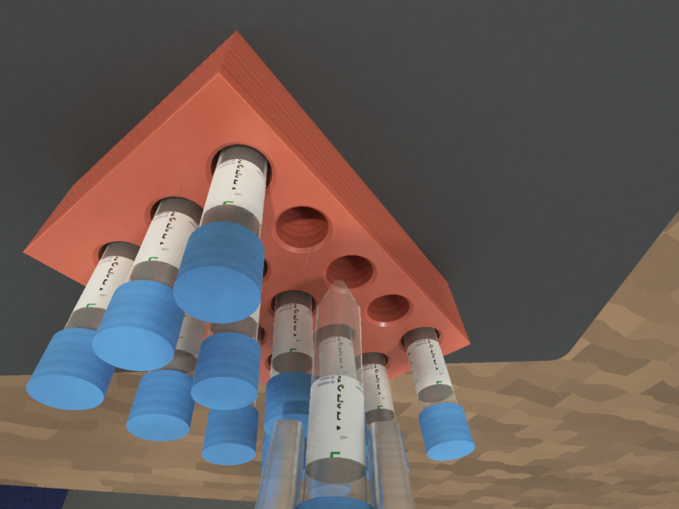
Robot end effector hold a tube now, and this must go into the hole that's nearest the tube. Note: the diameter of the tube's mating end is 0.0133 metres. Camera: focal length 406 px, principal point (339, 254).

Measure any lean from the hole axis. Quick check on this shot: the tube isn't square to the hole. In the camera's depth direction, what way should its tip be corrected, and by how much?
Toward the camera, 3°

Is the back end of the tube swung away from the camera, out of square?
No

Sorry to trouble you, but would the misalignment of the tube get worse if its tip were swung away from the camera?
Yes

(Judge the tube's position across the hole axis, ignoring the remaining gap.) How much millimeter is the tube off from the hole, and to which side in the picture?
4.0 mm to the left

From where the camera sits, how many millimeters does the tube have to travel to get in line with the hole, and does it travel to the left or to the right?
4.0 mm, to the right

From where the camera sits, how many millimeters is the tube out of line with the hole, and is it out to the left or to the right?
4.0 mm, to the left

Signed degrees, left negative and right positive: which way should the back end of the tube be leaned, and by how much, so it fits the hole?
+5°

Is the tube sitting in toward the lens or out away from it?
in
